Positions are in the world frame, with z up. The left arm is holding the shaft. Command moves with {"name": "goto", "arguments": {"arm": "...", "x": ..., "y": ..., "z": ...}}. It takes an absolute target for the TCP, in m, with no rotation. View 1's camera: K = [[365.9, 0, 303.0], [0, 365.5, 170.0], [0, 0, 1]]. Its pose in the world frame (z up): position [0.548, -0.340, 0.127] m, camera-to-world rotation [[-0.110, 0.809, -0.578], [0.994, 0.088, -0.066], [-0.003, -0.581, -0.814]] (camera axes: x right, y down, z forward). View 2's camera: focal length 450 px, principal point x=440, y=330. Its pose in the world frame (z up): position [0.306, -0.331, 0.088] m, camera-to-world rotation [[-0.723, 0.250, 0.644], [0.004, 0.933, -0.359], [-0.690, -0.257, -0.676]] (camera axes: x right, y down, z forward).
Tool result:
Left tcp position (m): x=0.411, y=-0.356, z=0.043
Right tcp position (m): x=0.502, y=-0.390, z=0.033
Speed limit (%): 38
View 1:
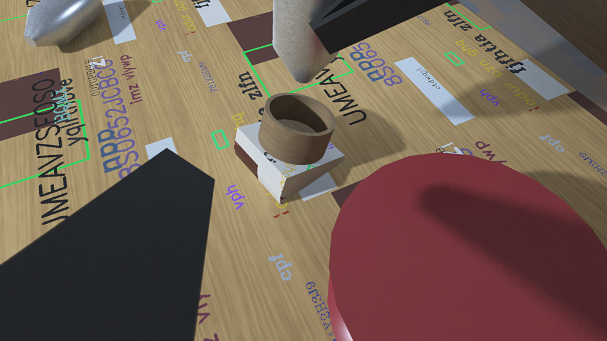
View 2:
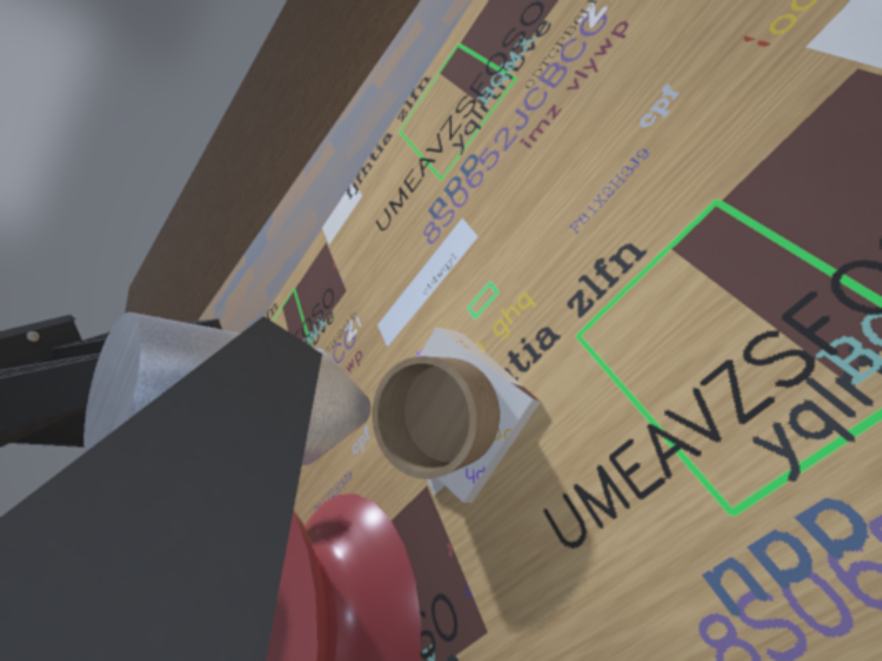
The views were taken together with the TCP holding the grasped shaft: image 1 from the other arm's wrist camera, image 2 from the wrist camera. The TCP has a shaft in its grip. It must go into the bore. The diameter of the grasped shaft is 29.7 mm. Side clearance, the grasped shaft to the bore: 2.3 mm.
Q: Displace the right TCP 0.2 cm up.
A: {"name": "goto", "arguments": {"arm": "right", "x": 0.502, "y": -0.390, "z": 0.035}}
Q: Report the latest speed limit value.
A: 38%
